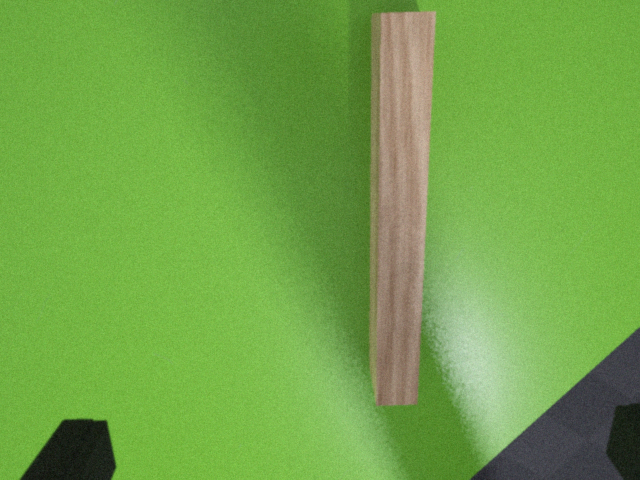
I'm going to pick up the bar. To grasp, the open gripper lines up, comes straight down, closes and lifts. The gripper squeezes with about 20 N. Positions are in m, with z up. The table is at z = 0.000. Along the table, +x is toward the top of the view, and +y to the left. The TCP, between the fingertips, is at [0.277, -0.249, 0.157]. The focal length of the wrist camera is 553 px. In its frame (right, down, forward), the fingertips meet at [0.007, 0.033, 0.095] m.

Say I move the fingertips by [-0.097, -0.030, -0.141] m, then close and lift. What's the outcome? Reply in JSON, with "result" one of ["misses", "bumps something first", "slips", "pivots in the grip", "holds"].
{"result": "holds"}
